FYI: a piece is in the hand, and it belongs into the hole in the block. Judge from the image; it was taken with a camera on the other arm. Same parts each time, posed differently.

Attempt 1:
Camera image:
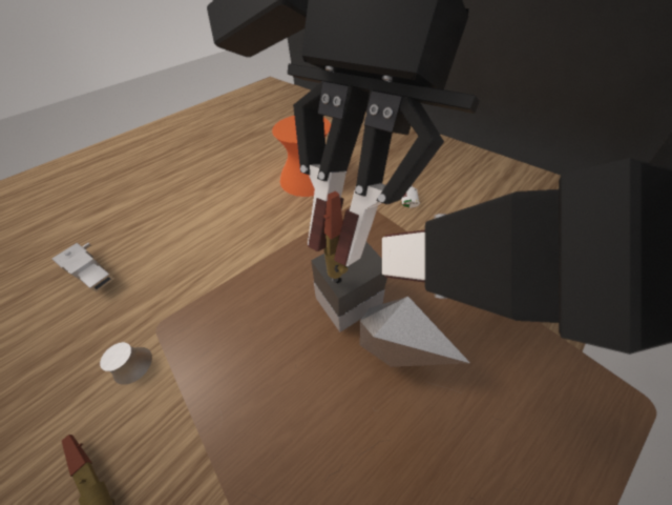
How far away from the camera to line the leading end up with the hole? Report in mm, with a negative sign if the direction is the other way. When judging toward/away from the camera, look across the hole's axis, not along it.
2.0
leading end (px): (335, 279)

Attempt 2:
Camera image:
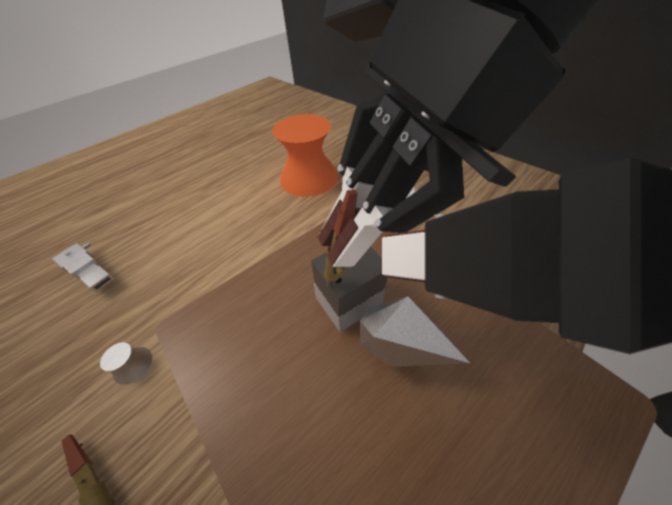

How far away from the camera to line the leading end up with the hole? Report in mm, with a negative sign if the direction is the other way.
4.2
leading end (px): (329, 284)

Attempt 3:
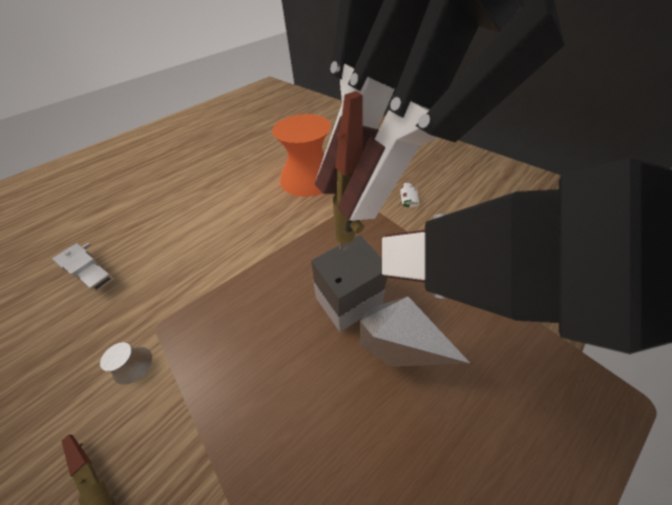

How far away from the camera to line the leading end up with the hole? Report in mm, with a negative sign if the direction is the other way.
11.4
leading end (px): (344, 248)

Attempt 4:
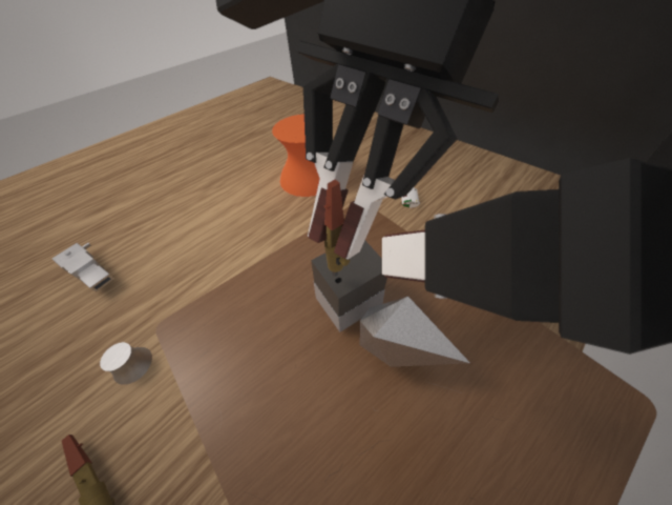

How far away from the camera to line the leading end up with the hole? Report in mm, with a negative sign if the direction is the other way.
0.3
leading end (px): (335, 273)

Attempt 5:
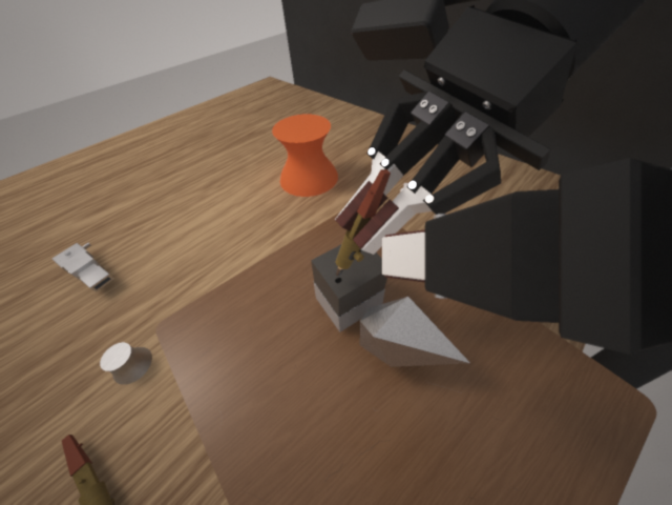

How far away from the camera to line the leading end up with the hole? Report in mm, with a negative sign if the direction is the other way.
0.2
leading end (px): (338, 273)

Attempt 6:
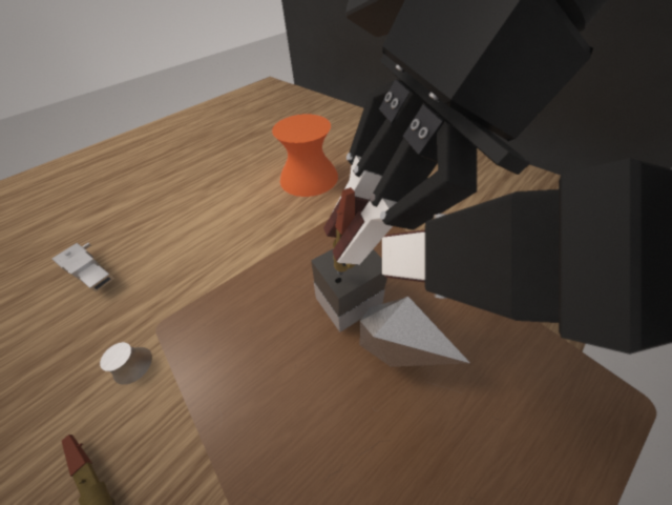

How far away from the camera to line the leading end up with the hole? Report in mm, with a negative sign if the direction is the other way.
-3.6
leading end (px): (340, 272)

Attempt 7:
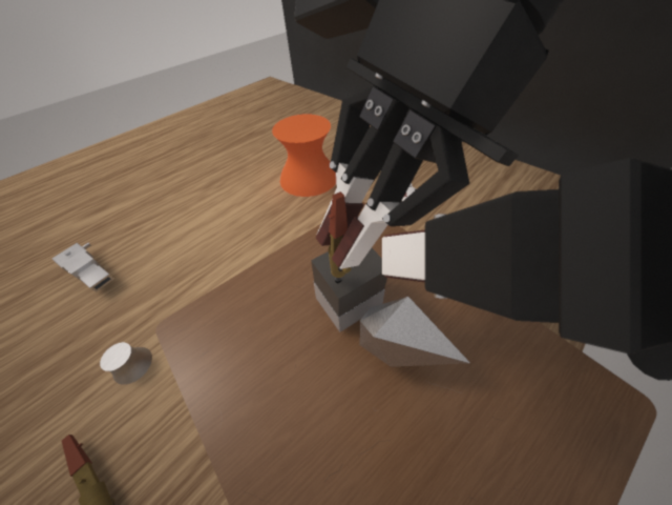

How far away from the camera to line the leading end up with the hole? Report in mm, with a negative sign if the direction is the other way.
0.0
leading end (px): (338, 279)

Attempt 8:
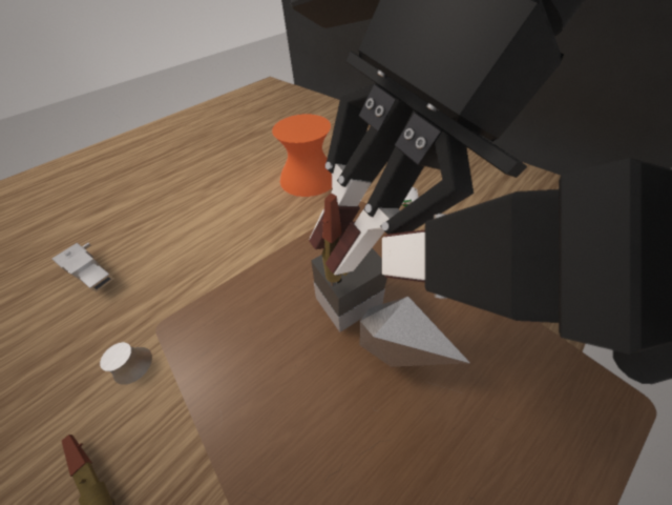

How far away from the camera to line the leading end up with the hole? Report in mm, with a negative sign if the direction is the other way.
7.4
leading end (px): (333, 283)
